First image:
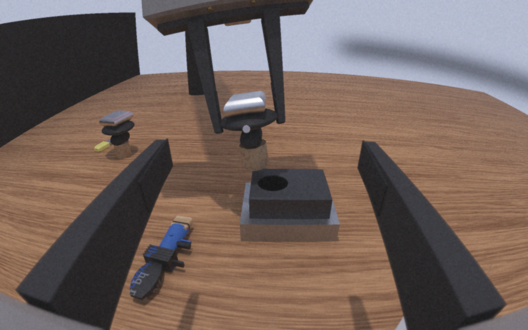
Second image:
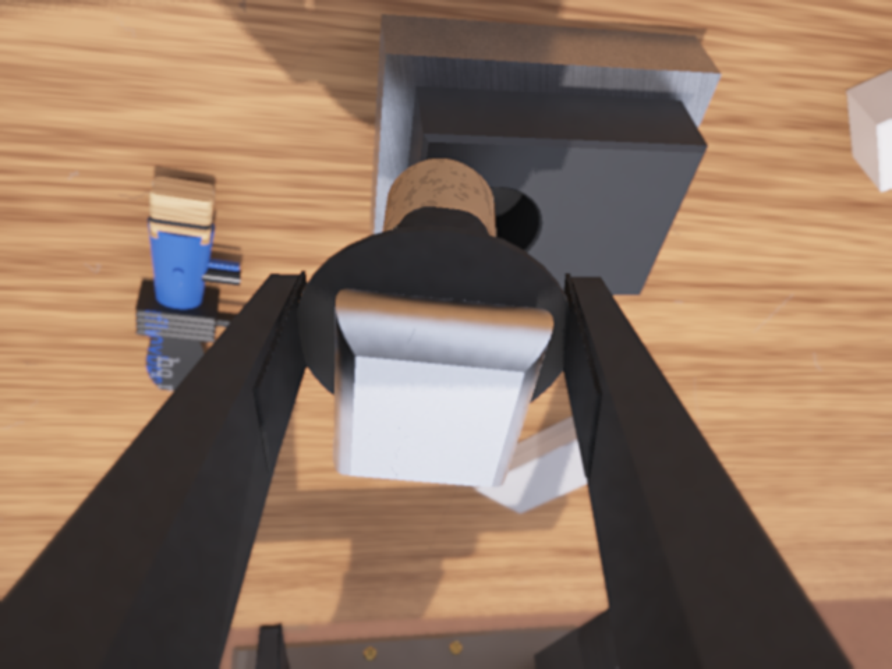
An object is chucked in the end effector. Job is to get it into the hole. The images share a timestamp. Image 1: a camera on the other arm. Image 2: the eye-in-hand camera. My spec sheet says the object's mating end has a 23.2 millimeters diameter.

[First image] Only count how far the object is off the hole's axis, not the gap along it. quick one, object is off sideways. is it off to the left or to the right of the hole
to the left
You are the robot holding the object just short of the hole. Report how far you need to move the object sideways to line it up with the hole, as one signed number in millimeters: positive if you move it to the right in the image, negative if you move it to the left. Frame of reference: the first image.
+14.3 mm
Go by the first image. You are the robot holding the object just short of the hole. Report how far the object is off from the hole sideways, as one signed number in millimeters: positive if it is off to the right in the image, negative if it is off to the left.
-14.3 mm
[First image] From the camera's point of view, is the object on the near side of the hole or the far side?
The far side.
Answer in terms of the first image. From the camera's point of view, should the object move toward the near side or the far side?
Toward the near side.
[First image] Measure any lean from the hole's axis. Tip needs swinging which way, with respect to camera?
Away from the camera.
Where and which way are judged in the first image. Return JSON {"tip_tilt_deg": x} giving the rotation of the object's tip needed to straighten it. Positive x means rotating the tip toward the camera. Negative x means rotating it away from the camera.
{"tip_tilt_deg": -3.6}
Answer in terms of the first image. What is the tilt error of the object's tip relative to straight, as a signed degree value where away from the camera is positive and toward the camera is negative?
-3.6°
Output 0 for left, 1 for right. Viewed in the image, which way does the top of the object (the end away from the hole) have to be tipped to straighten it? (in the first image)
1
